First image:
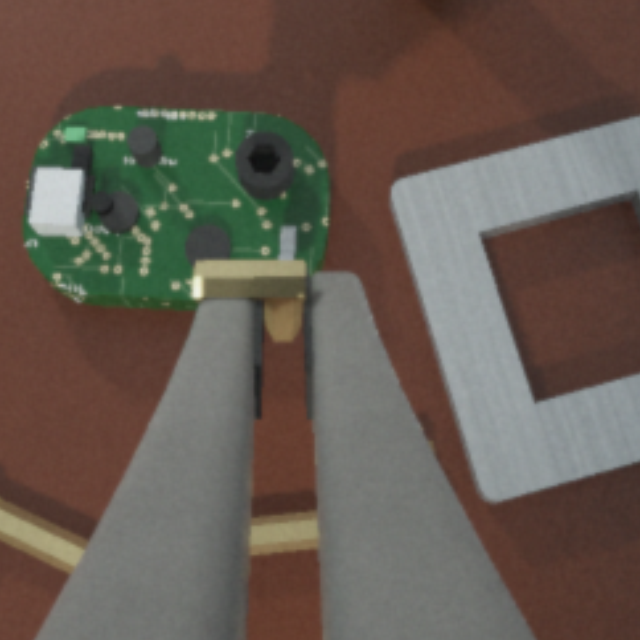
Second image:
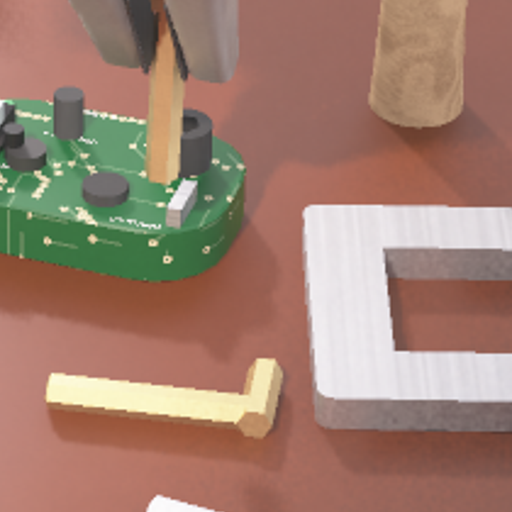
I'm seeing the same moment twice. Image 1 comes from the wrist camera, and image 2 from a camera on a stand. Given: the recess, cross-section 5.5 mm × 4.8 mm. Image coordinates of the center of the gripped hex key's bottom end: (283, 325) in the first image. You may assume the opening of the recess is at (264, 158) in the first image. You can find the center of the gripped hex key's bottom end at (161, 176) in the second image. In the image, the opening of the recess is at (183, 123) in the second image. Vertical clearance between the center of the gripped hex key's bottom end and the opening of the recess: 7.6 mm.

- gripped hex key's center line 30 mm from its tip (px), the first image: (283, 282)
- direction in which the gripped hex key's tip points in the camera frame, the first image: [0.00, 0.41, 0.91]
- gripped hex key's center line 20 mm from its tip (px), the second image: (168, 61)
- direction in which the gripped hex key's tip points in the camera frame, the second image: [-0.05, 0.83, 0.56]
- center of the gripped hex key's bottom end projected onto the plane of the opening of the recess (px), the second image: (160, 218)
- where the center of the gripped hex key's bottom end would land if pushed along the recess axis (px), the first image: (284, 335)
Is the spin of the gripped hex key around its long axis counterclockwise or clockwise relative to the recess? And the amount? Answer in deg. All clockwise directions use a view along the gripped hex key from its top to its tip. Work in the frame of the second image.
counterclockwise, 4 deg
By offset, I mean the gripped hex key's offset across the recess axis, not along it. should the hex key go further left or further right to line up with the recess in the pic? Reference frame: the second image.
further right
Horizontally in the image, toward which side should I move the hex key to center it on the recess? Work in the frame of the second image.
The right.
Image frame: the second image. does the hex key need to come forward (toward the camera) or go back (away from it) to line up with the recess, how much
back, 27.5 mm
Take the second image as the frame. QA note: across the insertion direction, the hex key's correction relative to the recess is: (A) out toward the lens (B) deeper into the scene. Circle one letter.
B
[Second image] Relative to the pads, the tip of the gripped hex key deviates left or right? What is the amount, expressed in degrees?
0 deg
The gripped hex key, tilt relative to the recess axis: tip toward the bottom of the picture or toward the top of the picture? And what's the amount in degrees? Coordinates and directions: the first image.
up, 1 deg
